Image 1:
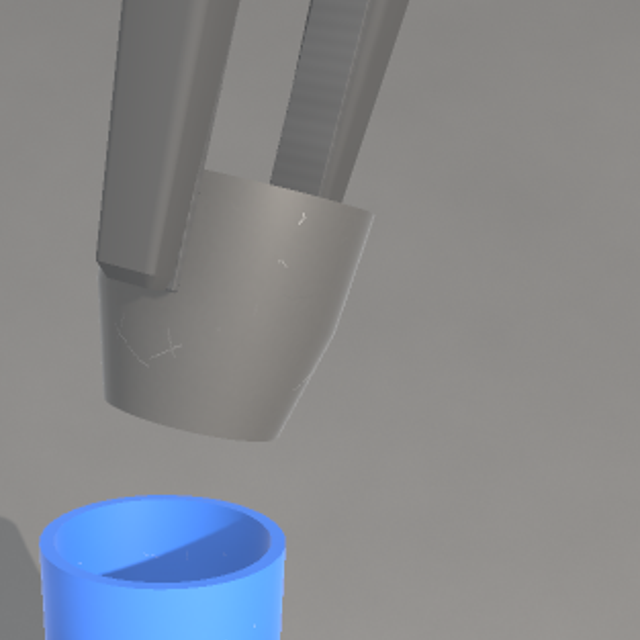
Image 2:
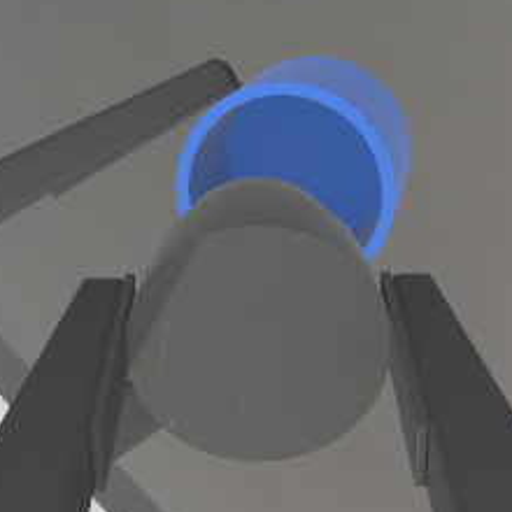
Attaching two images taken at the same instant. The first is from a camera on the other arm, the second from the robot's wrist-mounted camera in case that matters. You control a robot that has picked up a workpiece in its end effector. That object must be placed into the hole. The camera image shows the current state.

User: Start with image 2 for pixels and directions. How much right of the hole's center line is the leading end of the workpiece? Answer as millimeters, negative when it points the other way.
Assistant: -0.8
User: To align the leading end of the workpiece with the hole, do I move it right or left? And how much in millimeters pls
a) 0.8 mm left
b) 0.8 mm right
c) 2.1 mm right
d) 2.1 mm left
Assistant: b
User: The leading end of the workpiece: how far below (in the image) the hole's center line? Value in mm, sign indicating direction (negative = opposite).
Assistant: 5.3
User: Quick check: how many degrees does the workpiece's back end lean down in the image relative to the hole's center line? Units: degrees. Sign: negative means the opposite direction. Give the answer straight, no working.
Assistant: 8
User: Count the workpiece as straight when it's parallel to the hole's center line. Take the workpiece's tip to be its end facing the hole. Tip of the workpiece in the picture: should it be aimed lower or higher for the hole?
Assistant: lower
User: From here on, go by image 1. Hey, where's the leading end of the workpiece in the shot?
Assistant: (191, 415)
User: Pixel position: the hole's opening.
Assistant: (162, 537)
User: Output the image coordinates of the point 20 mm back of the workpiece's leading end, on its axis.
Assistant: (224, 269)
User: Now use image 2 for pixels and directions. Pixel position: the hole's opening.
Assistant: (284, 192)
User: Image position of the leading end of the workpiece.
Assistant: (257, 254)
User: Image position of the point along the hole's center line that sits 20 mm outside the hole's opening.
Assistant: (262, 221)
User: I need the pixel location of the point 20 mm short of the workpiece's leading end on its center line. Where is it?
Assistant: (258, 312)
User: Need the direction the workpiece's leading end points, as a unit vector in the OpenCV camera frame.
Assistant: [-0.04, -0.40, 0.92]
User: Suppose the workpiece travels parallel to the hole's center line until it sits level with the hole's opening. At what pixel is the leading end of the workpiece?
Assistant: (279, 222)
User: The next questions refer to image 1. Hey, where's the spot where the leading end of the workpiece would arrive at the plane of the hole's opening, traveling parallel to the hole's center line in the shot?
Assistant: (189, 545)
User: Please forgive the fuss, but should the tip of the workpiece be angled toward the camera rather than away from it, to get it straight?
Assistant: No
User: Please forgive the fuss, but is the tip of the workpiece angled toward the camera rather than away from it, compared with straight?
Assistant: Yes
